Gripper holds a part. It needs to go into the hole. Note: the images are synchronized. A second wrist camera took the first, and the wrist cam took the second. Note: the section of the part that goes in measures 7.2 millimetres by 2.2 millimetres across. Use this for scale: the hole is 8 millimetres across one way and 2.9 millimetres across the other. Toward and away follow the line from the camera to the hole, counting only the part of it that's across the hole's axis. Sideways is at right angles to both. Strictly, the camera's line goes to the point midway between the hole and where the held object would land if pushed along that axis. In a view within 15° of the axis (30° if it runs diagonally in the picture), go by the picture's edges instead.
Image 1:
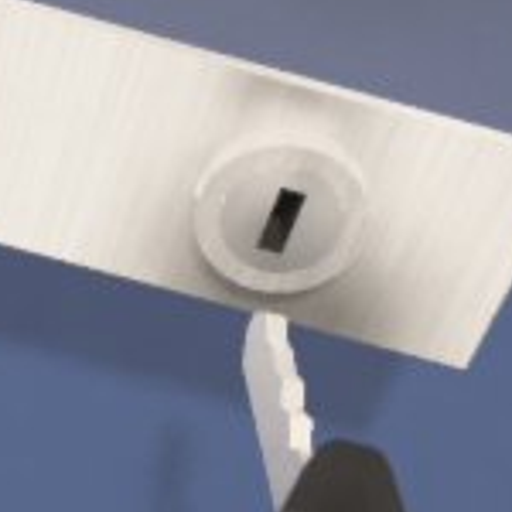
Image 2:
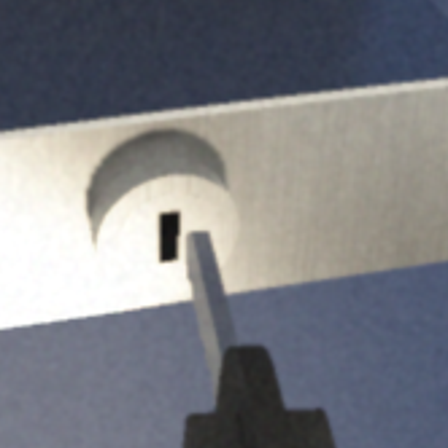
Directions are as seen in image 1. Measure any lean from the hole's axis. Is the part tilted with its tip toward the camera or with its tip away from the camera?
It's tilted 1.7° with its tip toward the camera.
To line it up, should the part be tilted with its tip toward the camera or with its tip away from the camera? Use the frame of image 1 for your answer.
Tilt it 1.7° with its tip away from the camera.
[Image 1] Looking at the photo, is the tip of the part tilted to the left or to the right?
To the left.
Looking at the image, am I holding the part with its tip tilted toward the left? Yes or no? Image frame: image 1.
Yes
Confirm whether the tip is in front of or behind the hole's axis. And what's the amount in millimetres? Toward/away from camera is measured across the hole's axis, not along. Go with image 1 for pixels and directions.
Behind, 6.1 mm
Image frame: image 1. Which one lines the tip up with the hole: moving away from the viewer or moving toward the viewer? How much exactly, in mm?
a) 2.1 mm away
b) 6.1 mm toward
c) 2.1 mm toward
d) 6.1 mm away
b
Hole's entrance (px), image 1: (281, 221)
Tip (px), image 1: (260, 322)
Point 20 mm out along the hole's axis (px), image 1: (284, 329)
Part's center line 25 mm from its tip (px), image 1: (300, 482)
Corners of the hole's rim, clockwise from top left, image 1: (280, 186), (307, 194), (281, 254), (255, 247)
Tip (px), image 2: (193, 240)
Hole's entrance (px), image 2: (168, 237)
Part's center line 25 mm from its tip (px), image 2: (227, 382)
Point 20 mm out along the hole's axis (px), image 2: (215, 335)
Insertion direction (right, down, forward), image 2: [-0.15, -0.59, 0.80]
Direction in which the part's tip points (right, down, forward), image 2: [-0.01, -0.62, 0.79]
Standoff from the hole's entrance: 10.1 mm
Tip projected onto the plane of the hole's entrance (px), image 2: (170, 194)
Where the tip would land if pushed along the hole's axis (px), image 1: (260, 269)
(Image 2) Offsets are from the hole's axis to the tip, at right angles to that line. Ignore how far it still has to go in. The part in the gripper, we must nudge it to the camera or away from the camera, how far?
Away from the camera, 6.0 mm.
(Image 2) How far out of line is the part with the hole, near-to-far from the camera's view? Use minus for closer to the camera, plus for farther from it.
-6.0 mm
